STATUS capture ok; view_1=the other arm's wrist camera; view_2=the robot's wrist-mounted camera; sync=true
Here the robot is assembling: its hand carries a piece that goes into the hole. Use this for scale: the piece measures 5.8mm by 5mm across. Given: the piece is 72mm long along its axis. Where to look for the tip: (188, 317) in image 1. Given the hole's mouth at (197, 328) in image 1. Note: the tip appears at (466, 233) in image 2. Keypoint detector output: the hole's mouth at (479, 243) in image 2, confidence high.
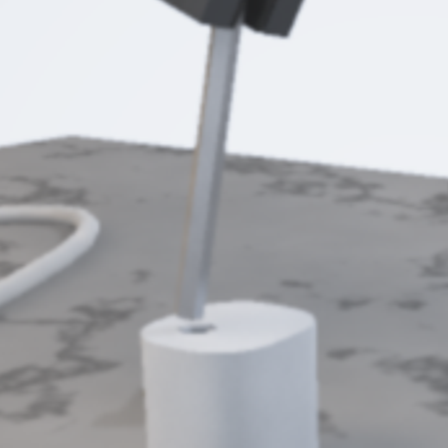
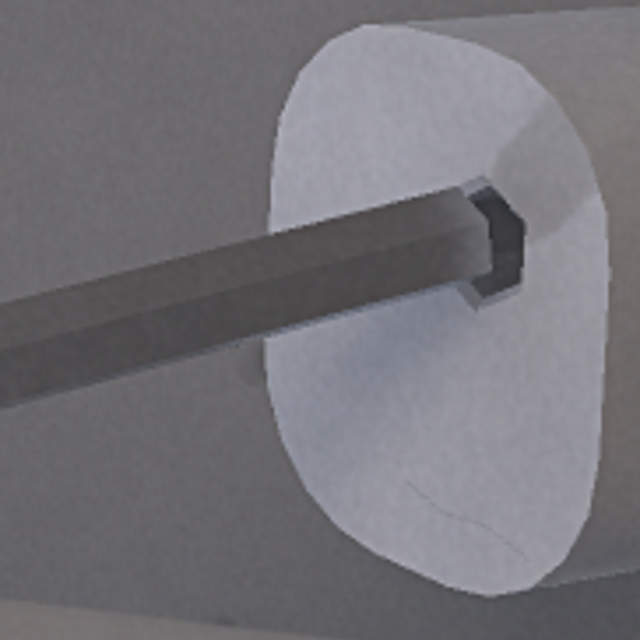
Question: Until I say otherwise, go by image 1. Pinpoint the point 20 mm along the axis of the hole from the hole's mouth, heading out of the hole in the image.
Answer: (192, 223)

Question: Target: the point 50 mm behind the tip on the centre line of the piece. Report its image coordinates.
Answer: (223, 47)

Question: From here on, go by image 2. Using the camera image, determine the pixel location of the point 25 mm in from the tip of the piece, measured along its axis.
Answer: (85, 334)

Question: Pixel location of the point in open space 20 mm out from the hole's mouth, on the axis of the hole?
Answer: (201, 274)

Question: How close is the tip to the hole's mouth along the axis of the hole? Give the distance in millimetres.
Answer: 2.2 mm

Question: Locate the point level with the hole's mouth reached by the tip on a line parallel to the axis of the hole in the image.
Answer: (495, 230)

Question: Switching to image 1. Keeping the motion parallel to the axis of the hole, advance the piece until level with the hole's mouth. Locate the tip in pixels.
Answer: (188, 328)

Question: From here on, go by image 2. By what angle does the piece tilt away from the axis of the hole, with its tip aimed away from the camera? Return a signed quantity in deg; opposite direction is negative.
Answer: -8

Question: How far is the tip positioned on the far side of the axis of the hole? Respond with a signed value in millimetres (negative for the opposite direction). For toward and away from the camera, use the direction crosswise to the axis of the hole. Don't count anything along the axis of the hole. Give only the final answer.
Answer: -1.5

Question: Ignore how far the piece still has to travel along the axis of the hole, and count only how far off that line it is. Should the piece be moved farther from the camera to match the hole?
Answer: Yes

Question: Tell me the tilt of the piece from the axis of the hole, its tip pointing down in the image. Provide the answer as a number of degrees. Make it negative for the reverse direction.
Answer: -7

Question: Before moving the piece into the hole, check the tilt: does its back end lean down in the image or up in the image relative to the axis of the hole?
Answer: down
